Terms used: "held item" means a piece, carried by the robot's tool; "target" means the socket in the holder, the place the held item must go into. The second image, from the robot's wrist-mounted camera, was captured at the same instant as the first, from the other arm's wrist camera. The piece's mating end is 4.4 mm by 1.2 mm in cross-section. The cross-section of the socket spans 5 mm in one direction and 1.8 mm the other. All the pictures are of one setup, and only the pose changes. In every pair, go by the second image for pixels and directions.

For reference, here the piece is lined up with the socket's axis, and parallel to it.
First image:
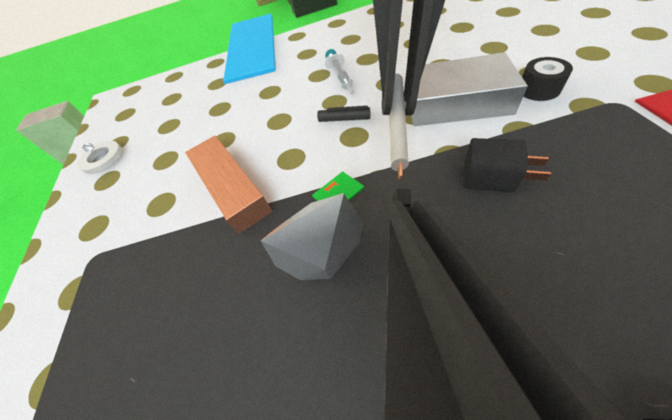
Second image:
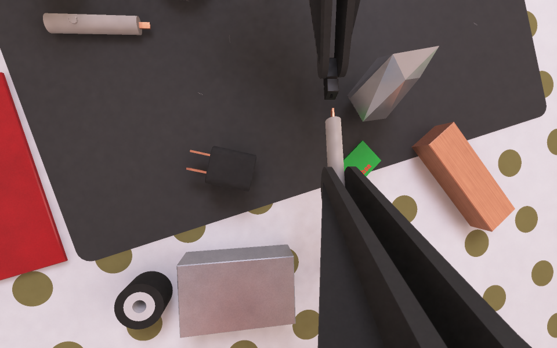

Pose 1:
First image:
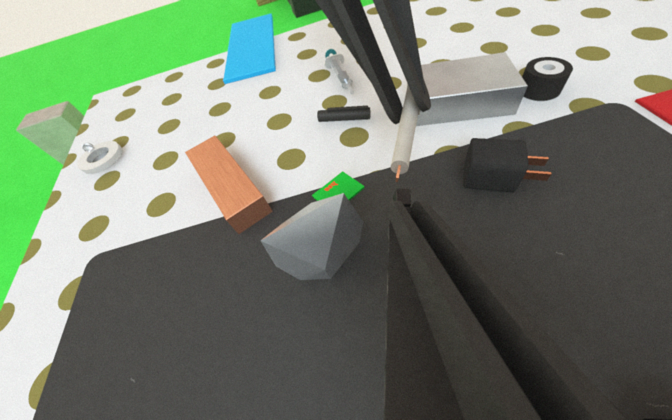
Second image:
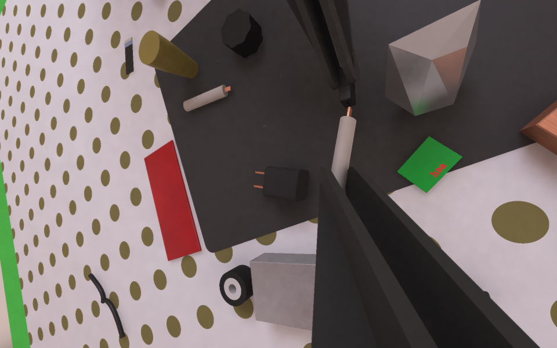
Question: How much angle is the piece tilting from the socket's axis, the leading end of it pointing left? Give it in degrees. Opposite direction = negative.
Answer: -11

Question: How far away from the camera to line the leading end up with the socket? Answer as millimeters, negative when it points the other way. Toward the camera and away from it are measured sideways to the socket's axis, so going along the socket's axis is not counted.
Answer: 4

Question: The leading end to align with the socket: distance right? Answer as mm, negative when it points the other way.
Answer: -1
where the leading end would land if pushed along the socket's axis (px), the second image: (349, 99)
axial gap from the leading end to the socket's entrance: 6 mm

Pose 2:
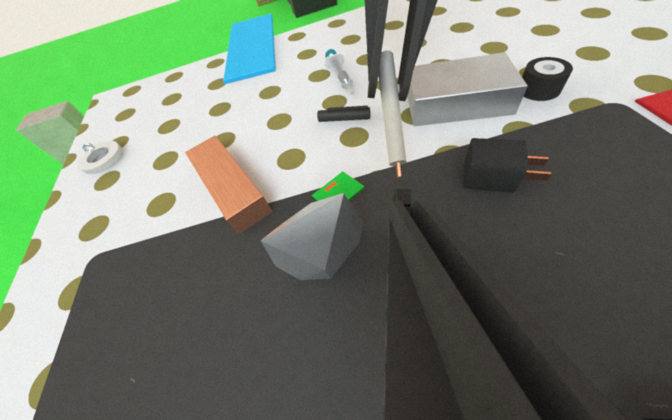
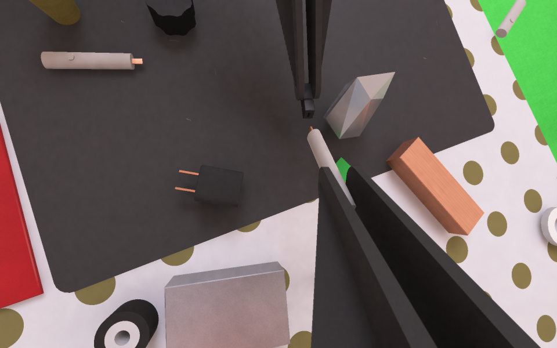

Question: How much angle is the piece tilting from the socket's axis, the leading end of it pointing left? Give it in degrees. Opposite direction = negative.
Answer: 12

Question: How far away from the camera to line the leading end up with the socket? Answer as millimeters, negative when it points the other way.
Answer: -2

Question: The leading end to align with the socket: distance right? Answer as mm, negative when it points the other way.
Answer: 0
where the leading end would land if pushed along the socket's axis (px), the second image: (308, 116)
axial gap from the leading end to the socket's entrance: 10 mm
